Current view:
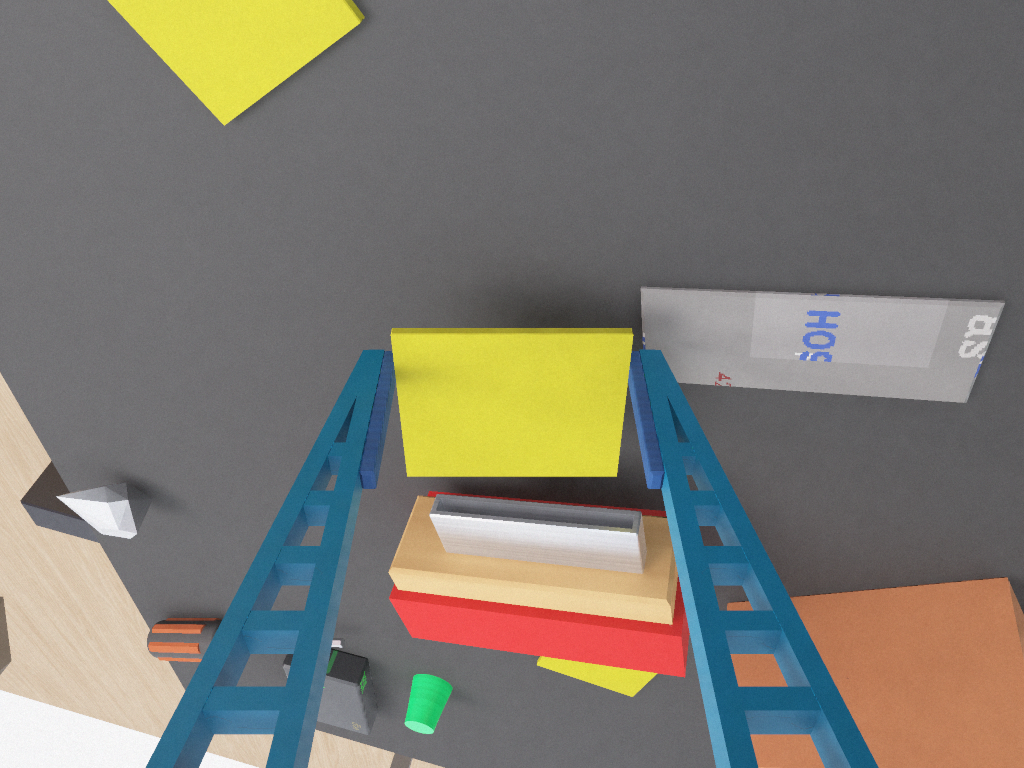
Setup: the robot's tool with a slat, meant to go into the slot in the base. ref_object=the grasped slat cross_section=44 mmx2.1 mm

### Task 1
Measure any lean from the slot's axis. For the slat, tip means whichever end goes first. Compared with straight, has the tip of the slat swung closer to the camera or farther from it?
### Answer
closer
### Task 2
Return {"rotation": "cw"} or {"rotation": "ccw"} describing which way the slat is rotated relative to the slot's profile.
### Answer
{"rotation": "ccw"}
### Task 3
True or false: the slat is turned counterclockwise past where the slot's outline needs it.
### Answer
True
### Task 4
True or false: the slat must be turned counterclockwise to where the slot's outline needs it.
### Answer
False
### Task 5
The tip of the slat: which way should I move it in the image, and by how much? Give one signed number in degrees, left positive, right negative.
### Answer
-12°
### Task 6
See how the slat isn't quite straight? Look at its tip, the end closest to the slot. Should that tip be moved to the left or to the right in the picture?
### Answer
Right
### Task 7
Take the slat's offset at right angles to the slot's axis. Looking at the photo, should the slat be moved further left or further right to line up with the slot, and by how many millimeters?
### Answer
Further right, 1.6 mm
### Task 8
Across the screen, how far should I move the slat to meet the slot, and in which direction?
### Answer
1.6 mm to the right
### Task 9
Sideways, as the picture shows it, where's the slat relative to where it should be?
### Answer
Too far left
